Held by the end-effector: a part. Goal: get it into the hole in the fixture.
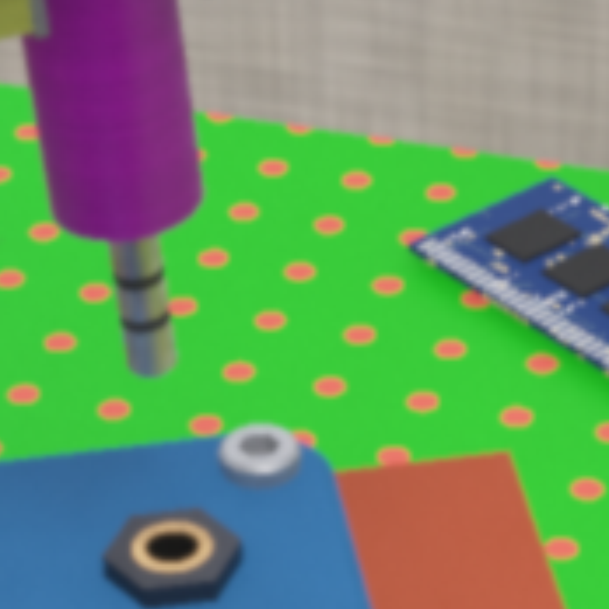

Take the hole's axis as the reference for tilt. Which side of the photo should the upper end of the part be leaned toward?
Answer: The right.
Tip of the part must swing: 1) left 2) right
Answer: 1
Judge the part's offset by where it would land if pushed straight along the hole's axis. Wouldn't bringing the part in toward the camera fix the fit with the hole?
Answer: Yes
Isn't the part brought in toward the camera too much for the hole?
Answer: No
